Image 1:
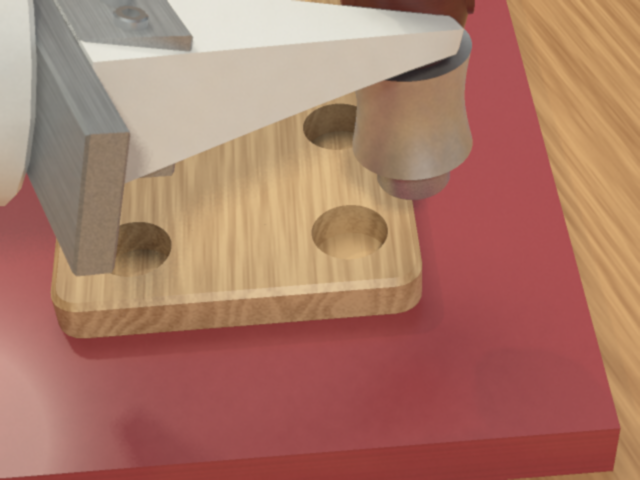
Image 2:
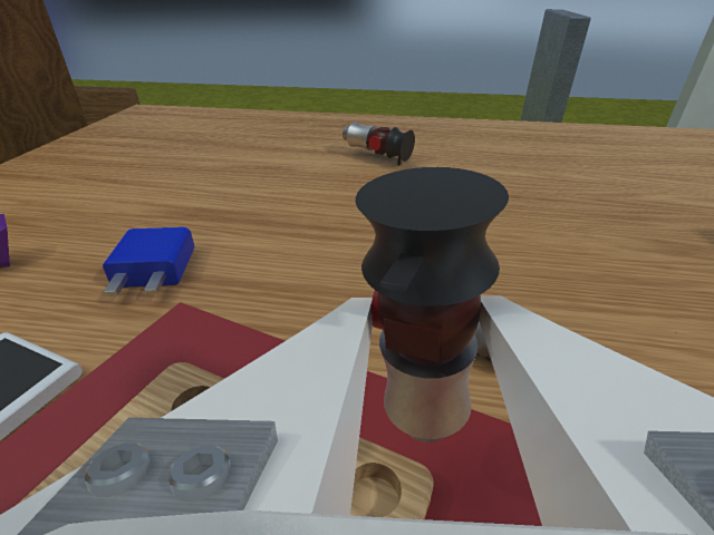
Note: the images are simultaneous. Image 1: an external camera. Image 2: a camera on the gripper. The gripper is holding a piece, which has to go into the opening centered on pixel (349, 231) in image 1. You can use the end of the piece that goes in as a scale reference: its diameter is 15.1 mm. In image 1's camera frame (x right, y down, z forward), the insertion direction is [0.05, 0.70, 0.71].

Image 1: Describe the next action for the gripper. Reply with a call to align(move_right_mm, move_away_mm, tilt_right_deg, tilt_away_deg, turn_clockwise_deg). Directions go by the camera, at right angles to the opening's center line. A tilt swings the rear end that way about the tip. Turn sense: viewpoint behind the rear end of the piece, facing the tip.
align(-14.0, 9.2, 2, -5, 0)
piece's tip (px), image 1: (413, 178)
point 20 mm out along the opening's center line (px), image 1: (346, 165)
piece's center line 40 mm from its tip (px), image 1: (406, 9)
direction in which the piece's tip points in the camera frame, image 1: [0.08, 0.76, 0.64]
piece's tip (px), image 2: (426, 420)
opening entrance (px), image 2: (374, 488)
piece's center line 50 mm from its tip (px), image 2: (428, 282)
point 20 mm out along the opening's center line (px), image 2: (376, 452)
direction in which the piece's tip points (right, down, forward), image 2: [0.09, 0.83, 0.56]
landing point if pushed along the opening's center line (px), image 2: (418, 465)
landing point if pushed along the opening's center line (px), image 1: (413, 259)
